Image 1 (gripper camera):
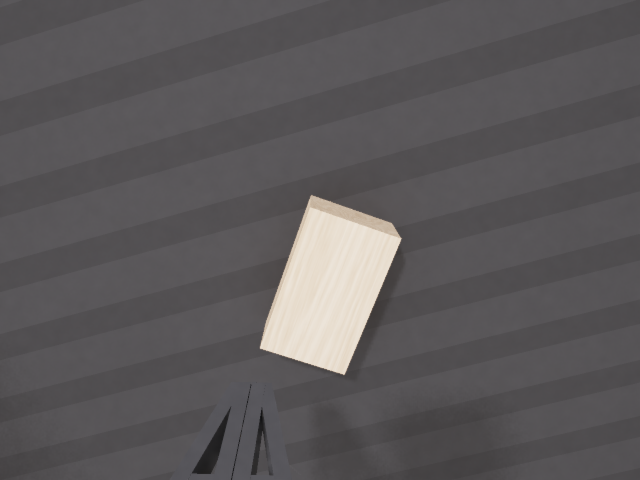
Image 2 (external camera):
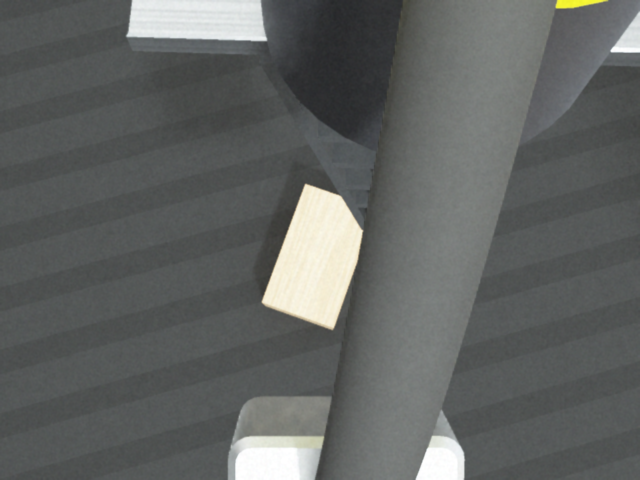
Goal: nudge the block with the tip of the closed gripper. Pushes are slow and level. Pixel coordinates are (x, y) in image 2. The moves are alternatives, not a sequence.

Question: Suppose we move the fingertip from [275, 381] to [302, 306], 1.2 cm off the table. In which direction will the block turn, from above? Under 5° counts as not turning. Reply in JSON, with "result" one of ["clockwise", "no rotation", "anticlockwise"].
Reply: {"result": "no rotation"}

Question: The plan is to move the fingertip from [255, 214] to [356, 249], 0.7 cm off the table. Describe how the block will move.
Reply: It slides, and turns clockwise by about 55° (seen from above).

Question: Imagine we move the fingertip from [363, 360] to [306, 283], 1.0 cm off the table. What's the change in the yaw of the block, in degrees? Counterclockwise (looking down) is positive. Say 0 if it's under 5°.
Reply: -28

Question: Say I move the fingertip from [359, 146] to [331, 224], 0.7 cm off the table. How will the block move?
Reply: It slides along with almost no turn.

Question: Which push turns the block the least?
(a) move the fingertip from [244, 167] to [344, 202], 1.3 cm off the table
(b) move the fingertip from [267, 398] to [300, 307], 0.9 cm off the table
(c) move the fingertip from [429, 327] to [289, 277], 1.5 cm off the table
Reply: (b)

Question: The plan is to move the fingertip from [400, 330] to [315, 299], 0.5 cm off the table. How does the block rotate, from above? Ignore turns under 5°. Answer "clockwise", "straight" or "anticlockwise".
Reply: clockwise
